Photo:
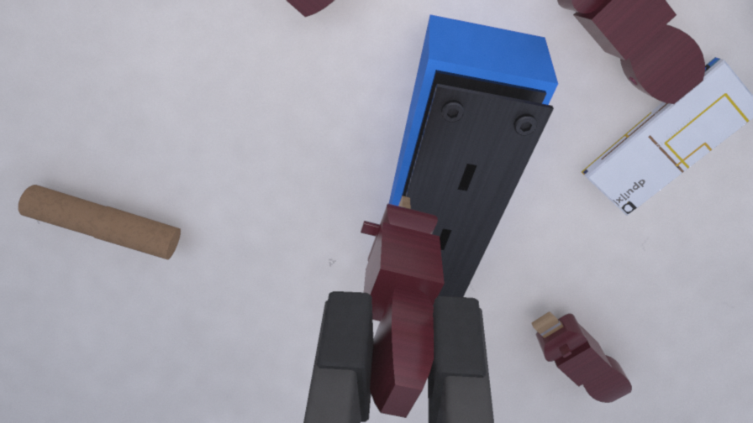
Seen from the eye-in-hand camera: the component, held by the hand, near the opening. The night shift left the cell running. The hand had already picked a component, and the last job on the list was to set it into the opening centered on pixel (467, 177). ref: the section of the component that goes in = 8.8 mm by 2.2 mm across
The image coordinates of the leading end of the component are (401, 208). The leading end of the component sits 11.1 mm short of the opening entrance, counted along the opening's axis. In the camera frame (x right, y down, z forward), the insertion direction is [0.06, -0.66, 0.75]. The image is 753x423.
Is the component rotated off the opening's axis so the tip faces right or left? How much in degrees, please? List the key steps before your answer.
Tip at (401, 208)
50 mm back along its center line: (401, 363)
If it were straight, that would be at (395, 376)
The difference has a component of 7.1 px right
At about 5.2 px/mm, that's 7.1 / 5.2 = 1.4 mm
Its tail end leans asin(1.4 / 50) = 2° that way, so its tip points left
Final answer: Left, 2°
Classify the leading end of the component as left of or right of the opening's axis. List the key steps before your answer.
Tip at (401, 208), opening at (467, 177)
Gap along the axis ≈ 11.1 mm
Pushed straight in, it lands at (402, 184)
Its miss has a component of 65.1 px left
Scale that way ≈ 3.46 px/mm
Offset = 65.1 / 3.46 = 18.8 mm
Final answer: Left
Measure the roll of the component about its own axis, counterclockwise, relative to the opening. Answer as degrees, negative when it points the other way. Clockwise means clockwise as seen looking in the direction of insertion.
-6
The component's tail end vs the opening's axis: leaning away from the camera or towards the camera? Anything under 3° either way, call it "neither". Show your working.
If it were straight, the component would be seen about 41° from end-on
It's seen about 36° from end-on
Its tail end leans 41 - 36 = 5° towards the camera, so its tip points away from the camera
Final answer: Towards
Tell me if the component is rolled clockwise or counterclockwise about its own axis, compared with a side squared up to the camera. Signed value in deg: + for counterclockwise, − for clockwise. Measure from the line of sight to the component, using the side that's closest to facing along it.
-17
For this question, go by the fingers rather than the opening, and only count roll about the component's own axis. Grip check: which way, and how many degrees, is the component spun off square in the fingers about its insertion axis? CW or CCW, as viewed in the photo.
CW 16°
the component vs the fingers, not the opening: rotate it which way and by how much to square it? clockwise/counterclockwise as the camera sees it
counterclockwise, 16°
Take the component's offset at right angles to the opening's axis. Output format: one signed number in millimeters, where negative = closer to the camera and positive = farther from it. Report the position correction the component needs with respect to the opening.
-0.9
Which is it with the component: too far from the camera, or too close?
Too far from the camera, 0.9 mm.
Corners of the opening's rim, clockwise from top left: (467, 163), (477, 165), (467, 191), (457, 189)
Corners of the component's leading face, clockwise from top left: (402, 195), (409, 197), (400, 221), (393, 219)
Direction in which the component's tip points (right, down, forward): [0.05, -0.59, 0.81]
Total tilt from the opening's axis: 5°
